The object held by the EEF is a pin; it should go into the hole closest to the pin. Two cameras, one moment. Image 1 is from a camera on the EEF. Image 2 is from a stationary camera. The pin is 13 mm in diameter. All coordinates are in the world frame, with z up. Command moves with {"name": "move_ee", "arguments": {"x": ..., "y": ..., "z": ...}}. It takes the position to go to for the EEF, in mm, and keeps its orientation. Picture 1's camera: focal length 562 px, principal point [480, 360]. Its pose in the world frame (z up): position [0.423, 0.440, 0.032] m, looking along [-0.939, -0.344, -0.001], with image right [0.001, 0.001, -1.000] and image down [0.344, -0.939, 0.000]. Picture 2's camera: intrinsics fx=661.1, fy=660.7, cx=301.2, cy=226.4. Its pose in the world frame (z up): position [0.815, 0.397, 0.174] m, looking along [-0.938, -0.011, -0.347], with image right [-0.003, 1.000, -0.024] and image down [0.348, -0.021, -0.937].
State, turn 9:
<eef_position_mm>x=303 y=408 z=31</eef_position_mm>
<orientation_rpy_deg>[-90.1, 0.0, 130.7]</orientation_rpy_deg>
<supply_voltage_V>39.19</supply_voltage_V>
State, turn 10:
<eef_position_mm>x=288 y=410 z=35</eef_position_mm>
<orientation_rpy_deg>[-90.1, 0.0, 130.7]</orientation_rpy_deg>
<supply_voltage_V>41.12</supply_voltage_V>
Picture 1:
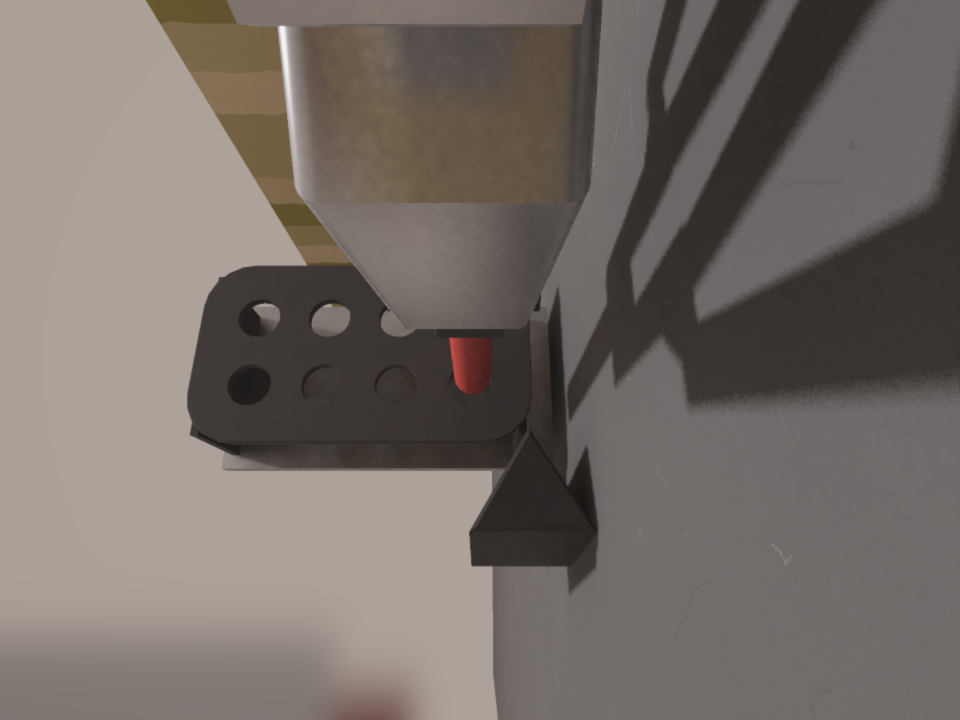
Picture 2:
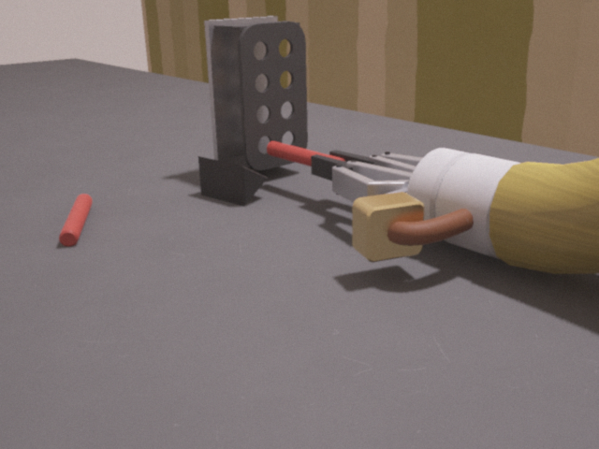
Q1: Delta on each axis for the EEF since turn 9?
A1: x=-15 y=2 z=4
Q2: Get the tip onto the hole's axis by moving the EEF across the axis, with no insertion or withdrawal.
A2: {"name": "move_ee", "arguments": {"x": 288, "y": 410, "z": 36}}
